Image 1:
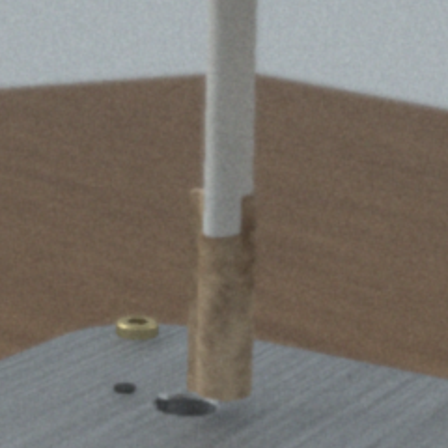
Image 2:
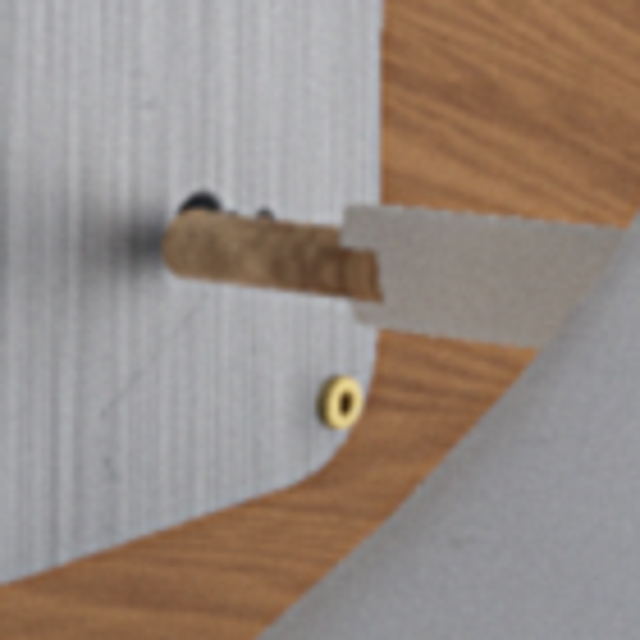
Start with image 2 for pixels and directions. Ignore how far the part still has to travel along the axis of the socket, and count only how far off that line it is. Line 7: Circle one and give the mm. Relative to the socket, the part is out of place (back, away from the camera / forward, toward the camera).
Forward, toward the camera, 3.3 mm
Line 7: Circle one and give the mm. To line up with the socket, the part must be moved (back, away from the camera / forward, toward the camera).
Back, away from the camera, 3.3 mm
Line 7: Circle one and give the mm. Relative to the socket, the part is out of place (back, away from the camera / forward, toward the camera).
Forward, toward the camera, 3.3 mm
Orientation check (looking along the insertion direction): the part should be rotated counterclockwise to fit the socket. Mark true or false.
False
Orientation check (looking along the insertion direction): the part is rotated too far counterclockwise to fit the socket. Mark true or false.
True
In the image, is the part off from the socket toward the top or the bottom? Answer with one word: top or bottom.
bottom
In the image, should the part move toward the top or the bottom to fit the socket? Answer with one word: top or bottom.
top
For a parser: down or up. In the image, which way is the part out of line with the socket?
down
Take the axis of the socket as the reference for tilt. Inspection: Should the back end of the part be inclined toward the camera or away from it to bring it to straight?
The back end should be inclined 2.1° toward the camera.
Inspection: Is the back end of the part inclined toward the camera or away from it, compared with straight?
The back end is inclined 2.1° away from the camera.
